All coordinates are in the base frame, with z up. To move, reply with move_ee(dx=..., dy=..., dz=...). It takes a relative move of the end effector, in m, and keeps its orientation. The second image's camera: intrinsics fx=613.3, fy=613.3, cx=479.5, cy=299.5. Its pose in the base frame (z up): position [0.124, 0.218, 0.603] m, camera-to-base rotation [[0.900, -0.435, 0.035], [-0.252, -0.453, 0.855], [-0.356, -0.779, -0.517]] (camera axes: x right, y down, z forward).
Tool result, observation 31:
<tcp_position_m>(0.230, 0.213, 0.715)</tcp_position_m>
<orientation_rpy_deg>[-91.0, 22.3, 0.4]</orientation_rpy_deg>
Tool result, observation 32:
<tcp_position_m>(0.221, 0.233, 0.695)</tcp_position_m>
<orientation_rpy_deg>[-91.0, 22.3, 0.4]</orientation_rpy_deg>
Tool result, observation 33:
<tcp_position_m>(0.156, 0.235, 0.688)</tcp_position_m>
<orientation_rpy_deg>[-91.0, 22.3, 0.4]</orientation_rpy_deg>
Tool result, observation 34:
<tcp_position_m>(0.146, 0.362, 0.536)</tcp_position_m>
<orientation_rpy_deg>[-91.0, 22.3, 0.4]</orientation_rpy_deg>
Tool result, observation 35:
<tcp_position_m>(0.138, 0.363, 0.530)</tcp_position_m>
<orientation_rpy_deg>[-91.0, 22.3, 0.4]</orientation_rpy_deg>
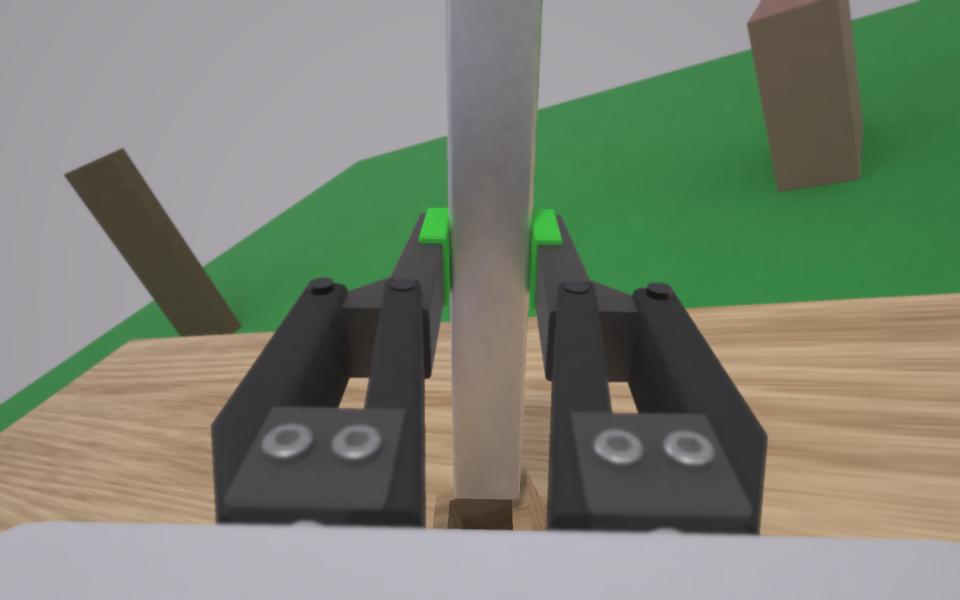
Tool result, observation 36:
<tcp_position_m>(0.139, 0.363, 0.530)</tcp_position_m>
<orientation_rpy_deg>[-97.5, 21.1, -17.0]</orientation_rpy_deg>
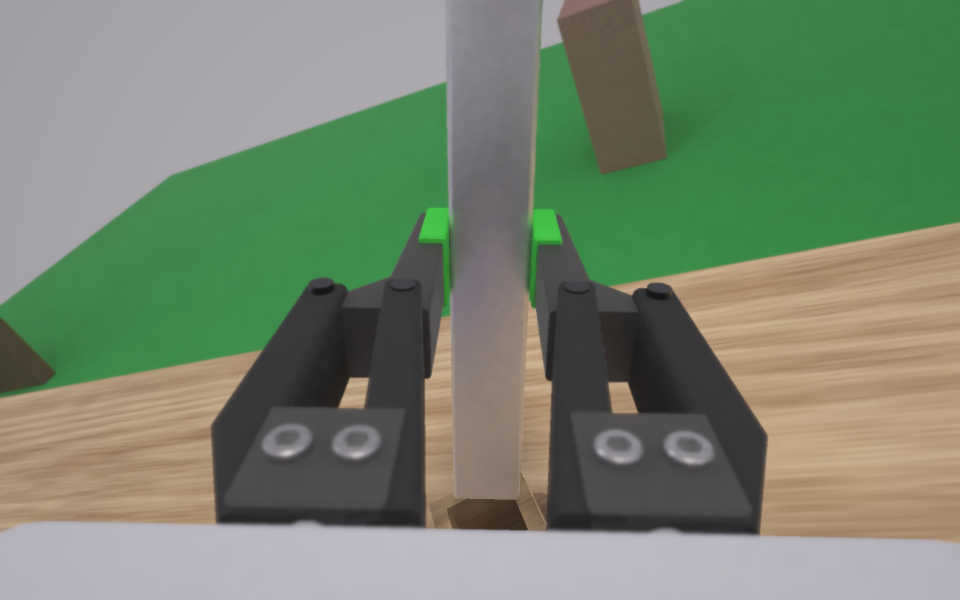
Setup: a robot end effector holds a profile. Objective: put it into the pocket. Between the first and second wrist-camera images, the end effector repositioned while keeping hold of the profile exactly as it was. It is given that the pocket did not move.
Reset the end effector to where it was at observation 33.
move_ee(dx=0.017, dy=-0.128, dz=0.158)
